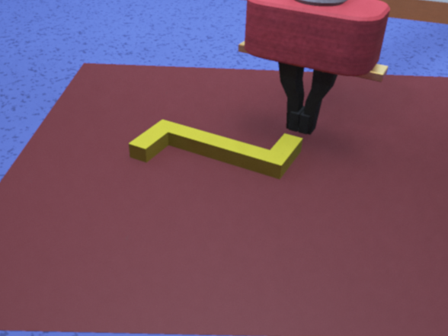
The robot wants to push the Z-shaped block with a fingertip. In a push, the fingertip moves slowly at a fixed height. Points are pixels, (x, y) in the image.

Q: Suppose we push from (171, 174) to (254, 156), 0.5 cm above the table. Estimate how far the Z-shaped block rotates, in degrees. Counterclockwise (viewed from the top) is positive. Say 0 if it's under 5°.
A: 14

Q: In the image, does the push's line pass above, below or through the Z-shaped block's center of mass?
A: Below it

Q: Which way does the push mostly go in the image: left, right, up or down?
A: right
